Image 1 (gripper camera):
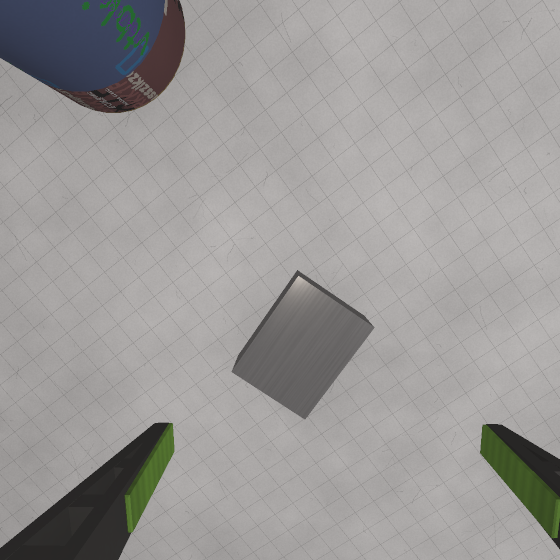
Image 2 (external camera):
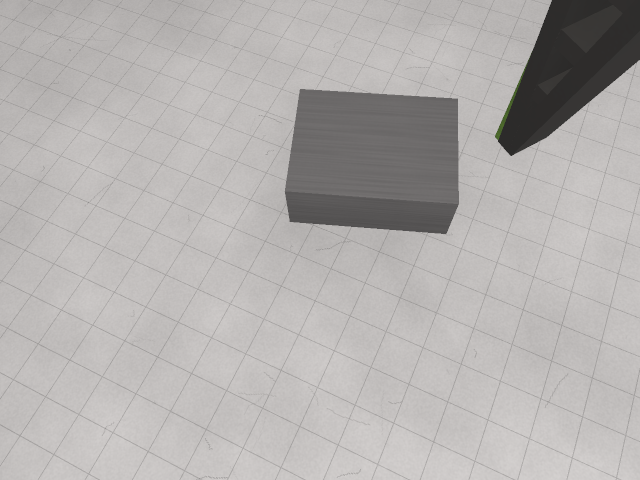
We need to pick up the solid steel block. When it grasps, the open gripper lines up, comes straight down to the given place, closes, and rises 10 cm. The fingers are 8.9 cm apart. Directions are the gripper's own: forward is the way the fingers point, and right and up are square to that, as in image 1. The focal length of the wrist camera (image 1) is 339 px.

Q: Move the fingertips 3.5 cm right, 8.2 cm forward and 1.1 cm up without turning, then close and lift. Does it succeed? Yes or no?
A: No

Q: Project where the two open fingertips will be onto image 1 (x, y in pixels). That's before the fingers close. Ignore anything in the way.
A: (290, 324) and (462, 323)
